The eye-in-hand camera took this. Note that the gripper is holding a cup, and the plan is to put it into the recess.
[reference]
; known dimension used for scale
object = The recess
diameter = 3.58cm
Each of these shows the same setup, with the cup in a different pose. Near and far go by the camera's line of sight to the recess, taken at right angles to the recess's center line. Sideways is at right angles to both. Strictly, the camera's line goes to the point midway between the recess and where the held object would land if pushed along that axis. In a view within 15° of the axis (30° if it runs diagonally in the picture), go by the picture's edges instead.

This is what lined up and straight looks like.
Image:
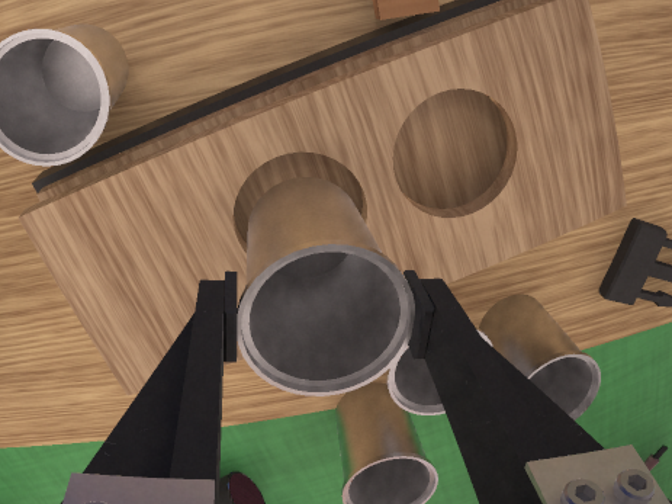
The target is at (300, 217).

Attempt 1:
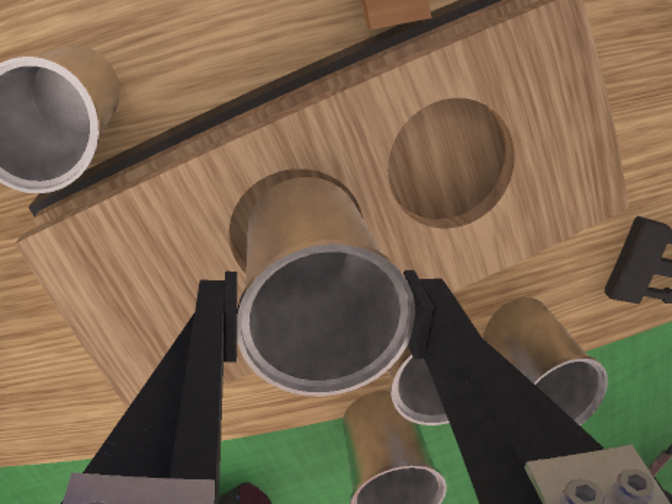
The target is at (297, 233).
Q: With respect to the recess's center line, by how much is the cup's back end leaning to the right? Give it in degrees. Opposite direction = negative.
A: 0
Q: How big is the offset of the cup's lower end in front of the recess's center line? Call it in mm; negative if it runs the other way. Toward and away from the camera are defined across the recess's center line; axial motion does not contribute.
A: +3
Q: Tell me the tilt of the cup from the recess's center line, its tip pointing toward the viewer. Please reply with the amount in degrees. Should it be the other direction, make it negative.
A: 0
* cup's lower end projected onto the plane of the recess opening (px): (302, 221)

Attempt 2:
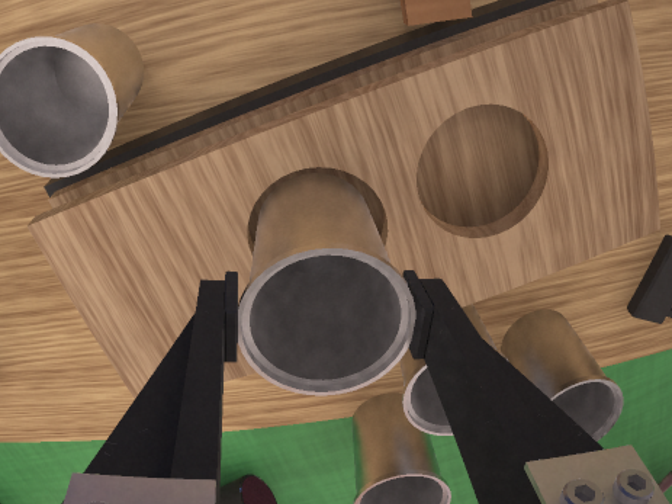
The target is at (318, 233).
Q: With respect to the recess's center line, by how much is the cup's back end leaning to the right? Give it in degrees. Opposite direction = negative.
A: 0
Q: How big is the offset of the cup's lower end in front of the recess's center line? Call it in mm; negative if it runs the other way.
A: +2
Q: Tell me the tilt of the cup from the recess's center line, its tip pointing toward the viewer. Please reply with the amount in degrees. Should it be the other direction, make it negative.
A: 0
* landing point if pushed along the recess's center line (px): (314, 225)

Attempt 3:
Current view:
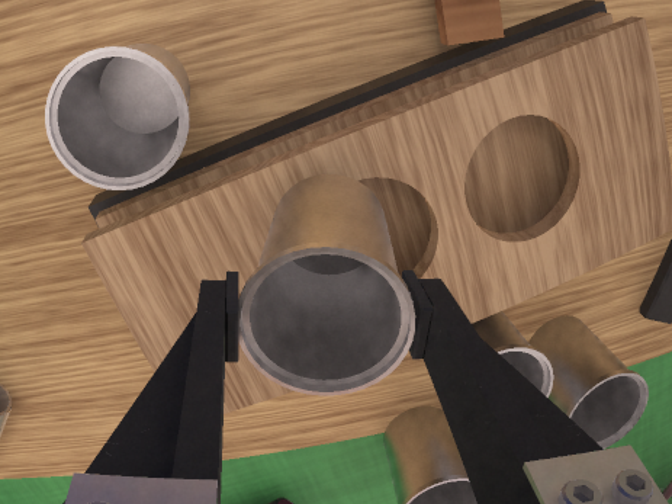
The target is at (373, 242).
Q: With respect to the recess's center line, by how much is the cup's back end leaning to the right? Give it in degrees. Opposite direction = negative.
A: -10
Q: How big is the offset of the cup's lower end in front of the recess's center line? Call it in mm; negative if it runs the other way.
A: +11
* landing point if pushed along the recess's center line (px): (327, 221)

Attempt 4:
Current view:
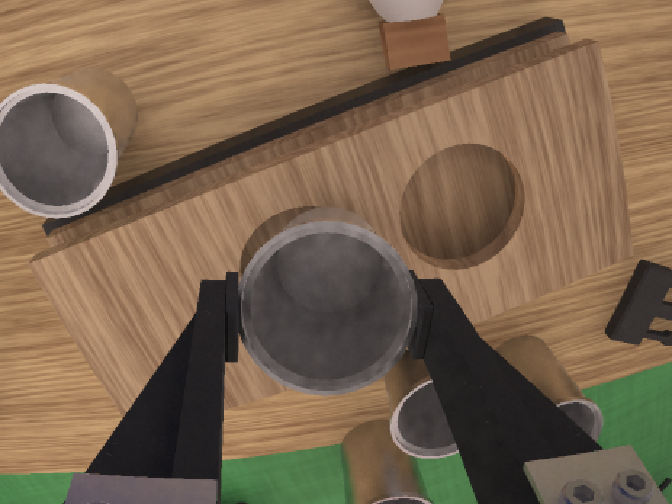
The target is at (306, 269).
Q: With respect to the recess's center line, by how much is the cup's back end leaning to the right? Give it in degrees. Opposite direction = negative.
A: -4
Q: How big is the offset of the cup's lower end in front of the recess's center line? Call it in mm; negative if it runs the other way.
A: +4
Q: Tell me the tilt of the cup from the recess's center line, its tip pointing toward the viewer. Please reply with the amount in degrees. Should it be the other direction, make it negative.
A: -15
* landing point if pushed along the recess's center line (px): (326, 252)

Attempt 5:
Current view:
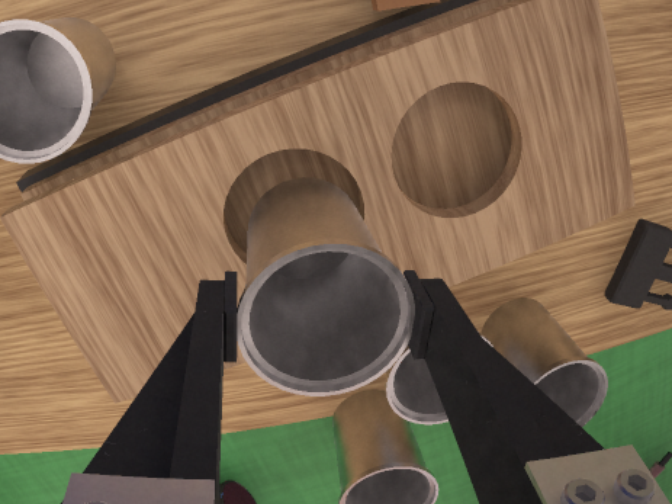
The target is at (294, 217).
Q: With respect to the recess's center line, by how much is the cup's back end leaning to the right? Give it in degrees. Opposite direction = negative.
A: 0
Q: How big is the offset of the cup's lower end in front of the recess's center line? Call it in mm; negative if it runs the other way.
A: -4
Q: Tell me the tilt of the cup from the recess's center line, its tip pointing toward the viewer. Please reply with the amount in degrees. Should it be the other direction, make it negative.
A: 0
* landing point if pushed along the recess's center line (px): (303, 228)

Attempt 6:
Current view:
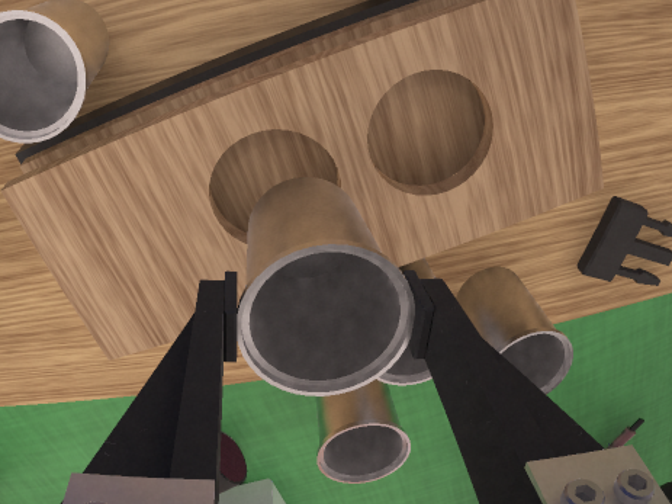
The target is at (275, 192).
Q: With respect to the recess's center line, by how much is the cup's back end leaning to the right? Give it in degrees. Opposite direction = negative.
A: +1
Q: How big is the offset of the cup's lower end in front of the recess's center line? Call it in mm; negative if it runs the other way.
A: -5
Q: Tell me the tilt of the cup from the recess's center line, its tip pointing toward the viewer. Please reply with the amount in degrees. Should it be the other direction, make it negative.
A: -5
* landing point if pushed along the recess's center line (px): (298, 204)

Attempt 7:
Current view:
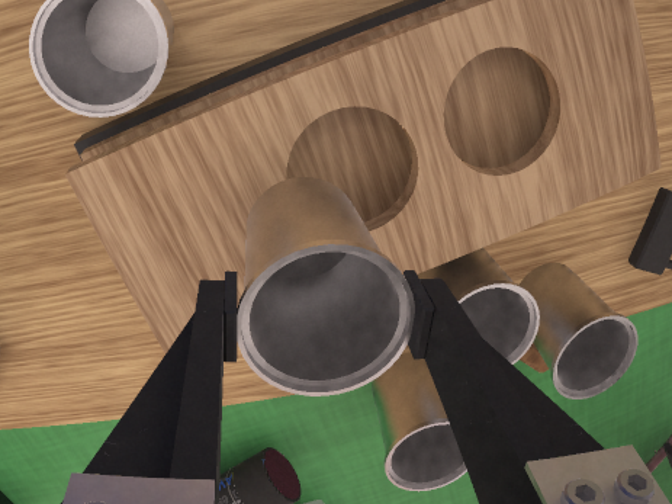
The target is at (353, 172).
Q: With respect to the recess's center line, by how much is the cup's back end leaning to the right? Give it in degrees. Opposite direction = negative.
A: +1
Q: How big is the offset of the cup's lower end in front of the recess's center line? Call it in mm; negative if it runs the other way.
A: -5
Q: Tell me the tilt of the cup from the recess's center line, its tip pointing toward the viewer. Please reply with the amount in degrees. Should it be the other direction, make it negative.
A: 0
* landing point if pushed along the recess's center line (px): (297, 212)
